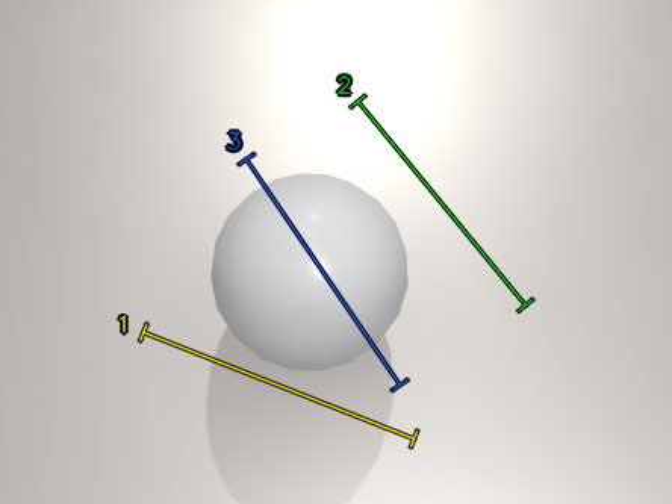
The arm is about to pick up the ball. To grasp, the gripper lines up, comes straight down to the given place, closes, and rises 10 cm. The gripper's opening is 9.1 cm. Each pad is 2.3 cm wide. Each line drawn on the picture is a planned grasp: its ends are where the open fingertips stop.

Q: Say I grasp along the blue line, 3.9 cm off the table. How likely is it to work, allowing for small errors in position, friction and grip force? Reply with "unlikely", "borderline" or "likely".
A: likely
